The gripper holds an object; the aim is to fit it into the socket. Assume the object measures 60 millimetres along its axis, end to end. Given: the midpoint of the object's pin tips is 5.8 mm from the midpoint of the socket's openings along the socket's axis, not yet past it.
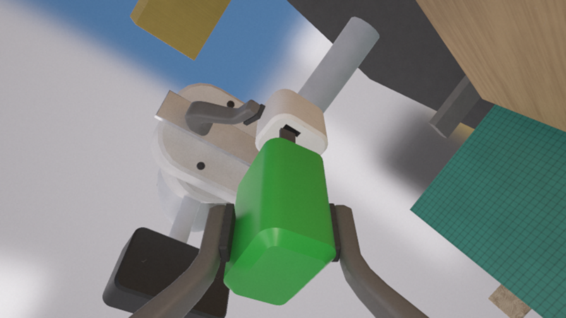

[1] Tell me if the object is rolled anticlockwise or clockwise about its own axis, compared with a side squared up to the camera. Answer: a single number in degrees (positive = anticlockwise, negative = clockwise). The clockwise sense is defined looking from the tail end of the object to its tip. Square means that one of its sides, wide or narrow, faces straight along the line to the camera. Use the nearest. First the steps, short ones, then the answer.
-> Across its tip, its midline runs from (272,140) to (286,146)
Square to the camera, that would run from (271,142) to (287,143)
So it's rolled about 27° clockwise
Final answer: -27
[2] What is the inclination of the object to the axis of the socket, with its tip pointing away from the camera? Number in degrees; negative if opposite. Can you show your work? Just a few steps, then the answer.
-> If it were straight, the object would be seen about 36° from end-on
It's seen about 36° from end-on
Its tail end leans 36 - 36 = 0°
Final answer: 0
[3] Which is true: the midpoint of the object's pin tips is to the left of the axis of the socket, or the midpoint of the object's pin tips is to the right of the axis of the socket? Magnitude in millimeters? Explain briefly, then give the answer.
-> Tip at (279,143), socket at (282,140)
Gap along the axis ≈ 5.8 mm
Pushed straight in, it lands at (279,134)
Its miss has a component of 2.8 px to the left
Scale that way ≈ 2.41 px/mm
Offset = 2.8 / 2.41 = 1.2 mm
Final answer: Left, 1.2 mm
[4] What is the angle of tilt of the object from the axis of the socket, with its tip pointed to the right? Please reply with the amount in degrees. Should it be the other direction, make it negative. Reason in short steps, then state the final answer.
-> Tip at (279,143)
50 mm back along its center line: (277,247)
If it were straight, that would be at (277,247)
The difference has a component of 0.0 px to the left
At about 3.51 px/mm, that's 0.0 / 3.51 = 0.0 mm
Its tail end leans asin(0.0 / 50) = 0° that way
Final answer: 0
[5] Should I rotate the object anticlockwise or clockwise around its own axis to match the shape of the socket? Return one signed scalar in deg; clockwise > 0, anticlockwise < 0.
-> 8
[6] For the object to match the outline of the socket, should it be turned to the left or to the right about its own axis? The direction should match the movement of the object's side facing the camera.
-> Right
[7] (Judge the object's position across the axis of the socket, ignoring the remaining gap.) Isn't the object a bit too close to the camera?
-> Yes
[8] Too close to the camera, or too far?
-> Too close.
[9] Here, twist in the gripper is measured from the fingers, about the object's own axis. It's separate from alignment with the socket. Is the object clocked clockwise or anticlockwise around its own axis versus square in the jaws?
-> Clockwise
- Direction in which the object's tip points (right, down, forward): [0.00, -0.63, 0.78]
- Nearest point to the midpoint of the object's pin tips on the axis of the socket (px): (282,149)
